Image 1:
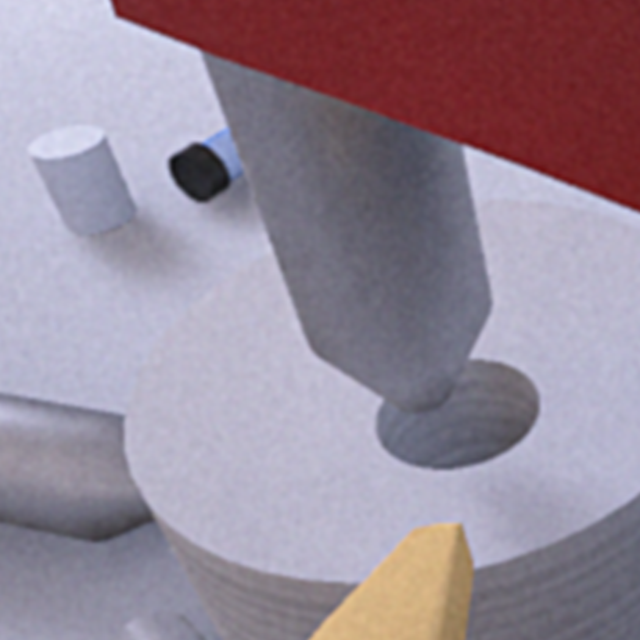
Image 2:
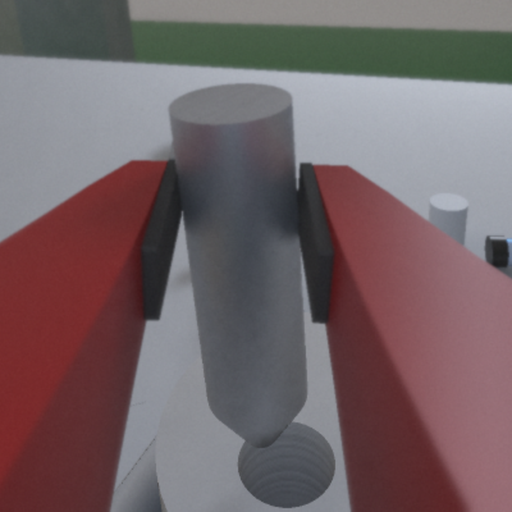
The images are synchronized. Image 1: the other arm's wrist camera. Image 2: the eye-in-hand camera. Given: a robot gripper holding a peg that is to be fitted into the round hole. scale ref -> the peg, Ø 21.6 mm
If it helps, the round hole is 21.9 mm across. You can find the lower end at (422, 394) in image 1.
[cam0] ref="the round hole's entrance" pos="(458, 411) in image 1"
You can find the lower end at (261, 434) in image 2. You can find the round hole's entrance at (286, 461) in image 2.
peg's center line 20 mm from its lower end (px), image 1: (385, 261)
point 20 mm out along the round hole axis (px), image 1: (429, 286)
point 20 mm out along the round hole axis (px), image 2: (283, 392)
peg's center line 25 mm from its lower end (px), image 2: (253, 344)
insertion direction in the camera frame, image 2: [0.04, 0.93, 0.36]
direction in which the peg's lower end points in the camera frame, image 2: [0.07, 0.93, 0.36]
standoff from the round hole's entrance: 7.1 mm
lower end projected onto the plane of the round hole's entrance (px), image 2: (262, 457)
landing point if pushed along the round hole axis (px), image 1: (433, 435)

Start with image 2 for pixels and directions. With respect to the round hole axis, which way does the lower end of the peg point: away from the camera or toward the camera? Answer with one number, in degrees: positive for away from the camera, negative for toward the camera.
0

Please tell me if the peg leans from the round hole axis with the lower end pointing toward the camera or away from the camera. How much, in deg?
0°

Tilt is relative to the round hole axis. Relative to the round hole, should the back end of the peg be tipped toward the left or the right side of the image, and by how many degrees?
Toward the right side, 2 degrees

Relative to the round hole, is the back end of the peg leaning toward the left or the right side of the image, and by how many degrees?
Toward the left side, 2 degrees

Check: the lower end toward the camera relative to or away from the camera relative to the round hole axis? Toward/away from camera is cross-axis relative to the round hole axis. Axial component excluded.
away

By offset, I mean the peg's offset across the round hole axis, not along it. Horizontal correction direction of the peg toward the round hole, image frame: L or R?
R

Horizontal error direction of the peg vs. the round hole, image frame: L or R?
L

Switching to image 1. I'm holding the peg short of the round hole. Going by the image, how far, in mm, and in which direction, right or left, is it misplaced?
3.9 mm, left

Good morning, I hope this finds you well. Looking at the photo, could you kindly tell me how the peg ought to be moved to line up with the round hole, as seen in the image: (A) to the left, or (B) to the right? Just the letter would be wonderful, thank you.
B
